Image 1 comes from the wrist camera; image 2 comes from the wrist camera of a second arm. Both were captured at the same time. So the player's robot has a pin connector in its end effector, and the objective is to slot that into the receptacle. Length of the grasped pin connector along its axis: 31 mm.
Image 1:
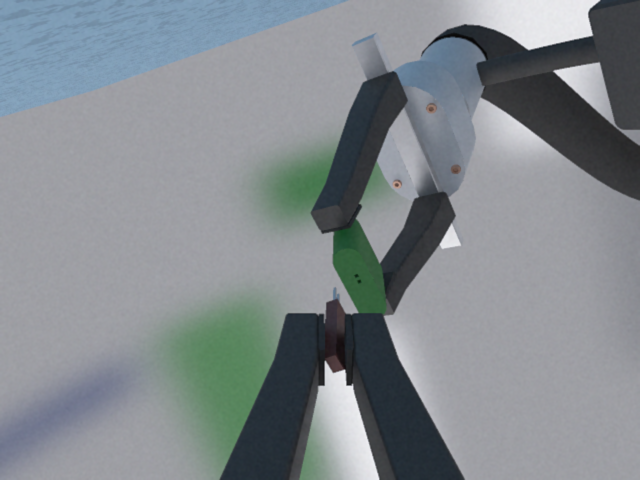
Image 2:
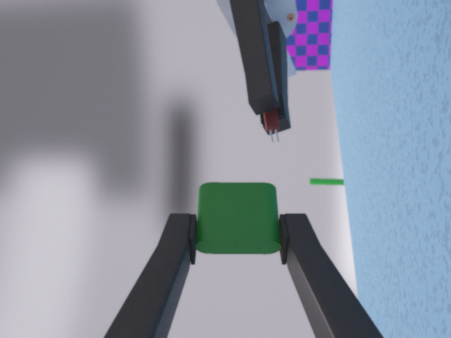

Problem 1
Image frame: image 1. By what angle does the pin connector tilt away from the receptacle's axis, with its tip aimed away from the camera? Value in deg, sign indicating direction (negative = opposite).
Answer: -3.7
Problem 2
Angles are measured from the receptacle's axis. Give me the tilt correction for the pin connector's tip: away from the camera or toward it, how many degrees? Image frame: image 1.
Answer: Away from the camera, 3.7°
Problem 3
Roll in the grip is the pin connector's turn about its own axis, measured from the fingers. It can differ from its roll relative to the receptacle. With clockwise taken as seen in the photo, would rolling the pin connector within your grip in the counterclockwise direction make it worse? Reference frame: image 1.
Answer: Yes
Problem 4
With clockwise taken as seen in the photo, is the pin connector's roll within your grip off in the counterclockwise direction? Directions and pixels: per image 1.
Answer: Yes
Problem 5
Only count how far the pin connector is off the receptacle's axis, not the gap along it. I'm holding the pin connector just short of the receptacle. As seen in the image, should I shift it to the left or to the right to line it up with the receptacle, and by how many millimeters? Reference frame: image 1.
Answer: To the right, 7 mm
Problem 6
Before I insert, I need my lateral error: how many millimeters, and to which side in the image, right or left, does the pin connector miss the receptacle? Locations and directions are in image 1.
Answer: 7 mm, left
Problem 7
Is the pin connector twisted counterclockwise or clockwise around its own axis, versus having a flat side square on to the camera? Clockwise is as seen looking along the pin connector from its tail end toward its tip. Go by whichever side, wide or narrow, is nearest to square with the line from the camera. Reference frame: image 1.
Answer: Counterclockwise
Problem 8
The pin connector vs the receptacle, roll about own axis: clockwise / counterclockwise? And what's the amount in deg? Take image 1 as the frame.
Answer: Unclear from this view: somewhere between 9.0° clockwise and 21.0° counterclockwise. I'd look again from closer, or from another side.
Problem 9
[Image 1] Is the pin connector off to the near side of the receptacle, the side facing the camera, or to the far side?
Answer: near
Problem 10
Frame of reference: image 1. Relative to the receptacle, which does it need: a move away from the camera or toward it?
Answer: away
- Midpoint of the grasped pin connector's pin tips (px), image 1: (336, 291)
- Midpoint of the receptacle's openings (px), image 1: (358, 278)
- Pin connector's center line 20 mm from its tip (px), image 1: (335, 336)
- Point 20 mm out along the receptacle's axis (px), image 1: (359, 311)
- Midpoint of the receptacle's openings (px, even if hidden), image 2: (244, 189)
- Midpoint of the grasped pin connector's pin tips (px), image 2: (275, 141)
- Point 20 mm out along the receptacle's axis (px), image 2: (243, 152)
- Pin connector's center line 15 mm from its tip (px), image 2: (271, 119)
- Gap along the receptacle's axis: 28 mm
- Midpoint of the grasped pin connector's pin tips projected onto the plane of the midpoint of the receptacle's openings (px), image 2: (279, 191)
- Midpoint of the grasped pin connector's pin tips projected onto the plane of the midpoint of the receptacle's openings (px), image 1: (337, 247)
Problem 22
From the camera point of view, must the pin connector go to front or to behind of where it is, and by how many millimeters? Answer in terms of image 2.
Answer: To front, 3 mm
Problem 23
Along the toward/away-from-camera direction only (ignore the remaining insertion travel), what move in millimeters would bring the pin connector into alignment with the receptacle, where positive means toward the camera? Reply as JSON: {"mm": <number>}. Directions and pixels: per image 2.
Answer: {"mm": 3}
